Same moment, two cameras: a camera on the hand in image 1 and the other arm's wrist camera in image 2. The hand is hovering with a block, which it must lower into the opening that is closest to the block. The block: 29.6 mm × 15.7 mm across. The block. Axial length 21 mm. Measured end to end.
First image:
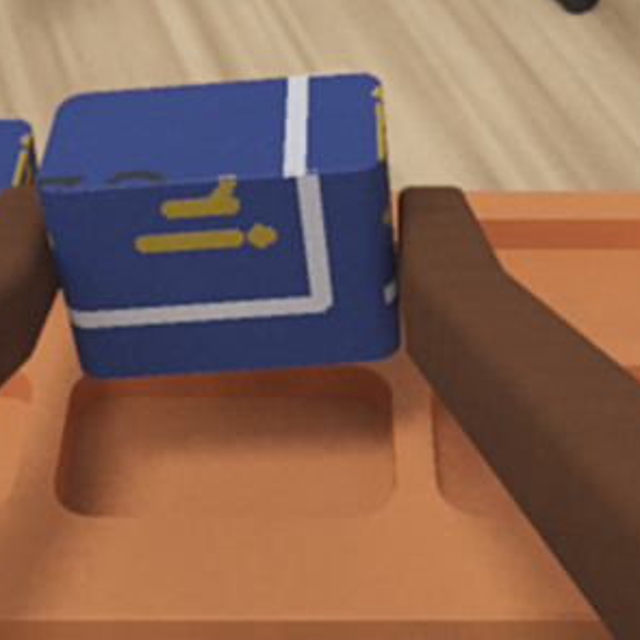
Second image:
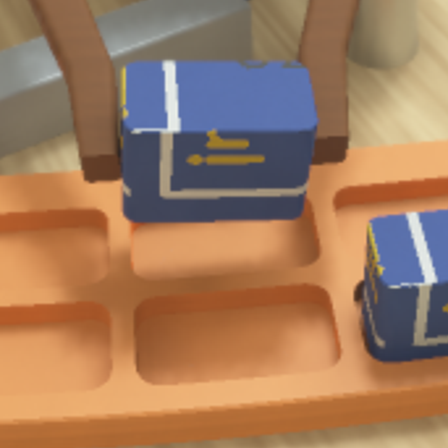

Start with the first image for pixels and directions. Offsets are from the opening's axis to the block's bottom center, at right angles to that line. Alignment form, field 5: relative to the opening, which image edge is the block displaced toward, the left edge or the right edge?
Right edge

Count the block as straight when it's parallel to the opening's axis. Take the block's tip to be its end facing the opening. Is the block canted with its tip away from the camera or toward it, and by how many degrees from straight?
Tip toward the camera, 6°

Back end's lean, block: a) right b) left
b

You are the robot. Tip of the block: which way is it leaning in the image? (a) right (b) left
a

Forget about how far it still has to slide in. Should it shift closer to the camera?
Yes
